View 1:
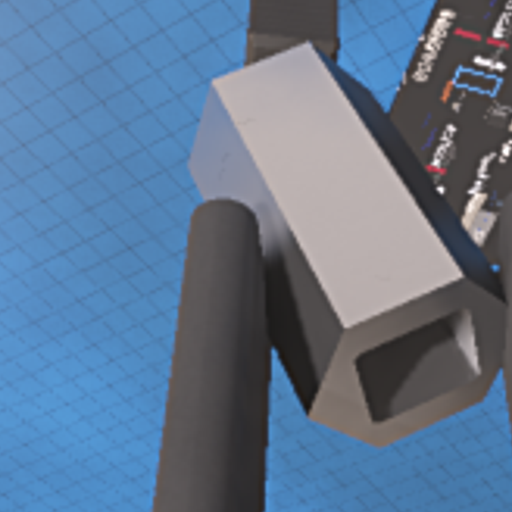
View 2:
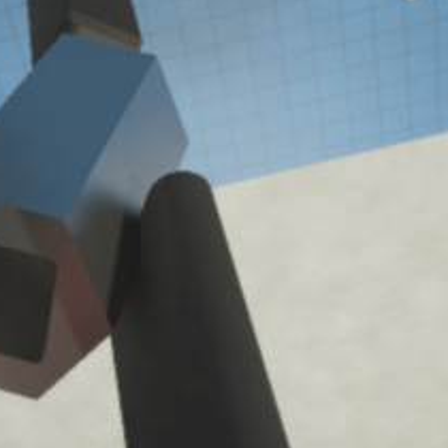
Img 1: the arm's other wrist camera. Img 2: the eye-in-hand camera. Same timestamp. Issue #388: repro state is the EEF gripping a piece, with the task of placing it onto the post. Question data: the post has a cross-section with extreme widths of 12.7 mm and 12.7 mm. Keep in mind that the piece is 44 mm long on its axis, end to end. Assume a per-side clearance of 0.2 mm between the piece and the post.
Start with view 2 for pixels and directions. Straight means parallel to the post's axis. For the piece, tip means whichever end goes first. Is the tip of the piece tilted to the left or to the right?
The tip is tilted to the right.
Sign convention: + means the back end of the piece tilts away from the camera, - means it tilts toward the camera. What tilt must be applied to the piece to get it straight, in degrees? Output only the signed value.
+11
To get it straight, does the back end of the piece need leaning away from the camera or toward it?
Away from the camera
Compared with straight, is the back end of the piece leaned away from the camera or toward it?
Toward the camera
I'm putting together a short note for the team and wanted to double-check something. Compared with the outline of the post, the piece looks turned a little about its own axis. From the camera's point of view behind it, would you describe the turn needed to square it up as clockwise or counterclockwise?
Clockwise
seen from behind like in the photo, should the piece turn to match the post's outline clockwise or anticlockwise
clockwise
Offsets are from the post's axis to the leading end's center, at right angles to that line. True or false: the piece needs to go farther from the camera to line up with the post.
False
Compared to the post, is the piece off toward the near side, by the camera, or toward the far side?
Toward the far side, 1.7 mm.
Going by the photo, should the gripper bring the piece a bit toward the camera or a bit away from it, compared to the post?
A bit toward the camera, 1.7 mm.
